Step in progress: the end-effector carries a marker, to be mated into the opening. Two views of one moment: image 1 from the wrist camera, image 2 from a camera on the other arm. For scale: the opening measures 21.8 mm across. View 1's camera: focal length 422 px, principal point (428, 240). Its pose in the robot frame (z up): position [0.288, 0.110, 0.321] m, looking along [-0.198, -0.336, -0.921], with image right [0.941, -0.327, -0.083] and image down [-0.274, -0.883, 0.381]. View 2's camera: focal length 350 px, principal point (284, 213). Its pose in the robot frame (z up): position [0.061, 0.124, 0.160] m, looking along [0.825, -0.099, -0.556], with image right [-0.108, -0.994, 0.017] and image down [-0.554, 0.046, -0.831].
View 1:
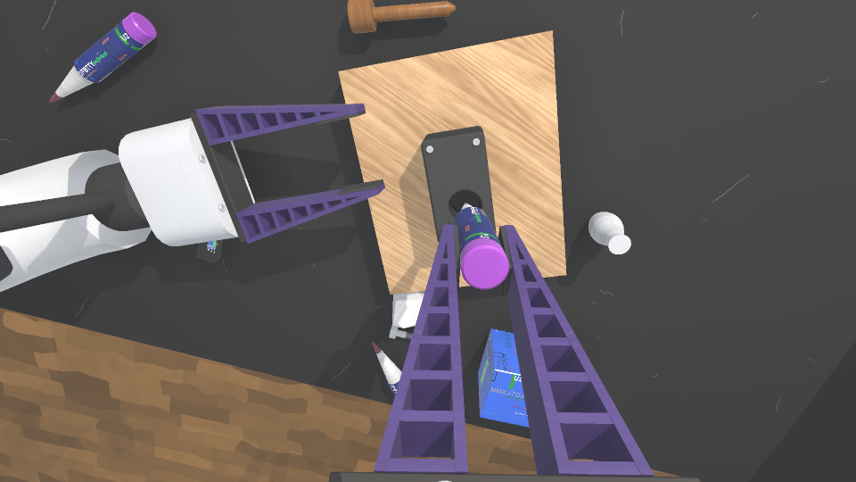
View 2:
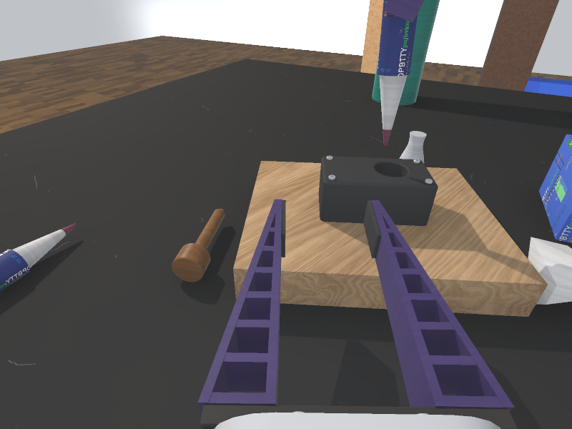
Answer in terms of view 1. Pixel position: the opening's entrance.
(465, 206)

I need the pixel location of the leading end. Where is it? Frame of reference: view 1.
(465, 204)

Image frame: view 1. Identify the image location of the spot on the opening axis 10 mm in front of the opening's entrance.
(465, 211)

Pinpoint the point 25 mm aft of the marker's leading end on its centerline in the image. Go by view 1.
(468, 214)

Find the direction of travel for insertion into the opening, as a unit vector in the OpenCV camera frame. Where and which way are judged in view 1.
[0.08, -0.38, 0.92]

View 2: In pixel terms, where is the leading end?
(385, 145)

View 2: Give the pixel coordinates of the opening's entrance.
(391, 168)

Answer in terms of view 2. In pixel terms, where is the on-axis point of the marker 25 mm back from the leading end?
(389, 105)

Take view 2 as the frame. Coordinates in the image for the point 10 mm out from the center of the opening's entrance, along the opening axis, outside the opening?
(394, 155)

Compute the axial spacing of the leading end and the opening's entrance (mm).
16

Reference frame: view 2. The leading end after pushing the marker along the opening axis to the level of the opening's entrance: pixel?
(381, 167)

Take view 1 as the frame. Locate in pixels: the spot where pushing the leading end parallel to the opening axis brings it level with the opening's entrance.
(465, 196)

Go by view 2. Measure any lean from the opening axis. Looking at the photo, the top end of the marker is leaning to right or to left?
left

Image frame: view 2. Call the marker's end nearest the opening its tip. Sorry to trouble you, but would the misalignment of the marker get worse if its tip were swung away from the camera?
No
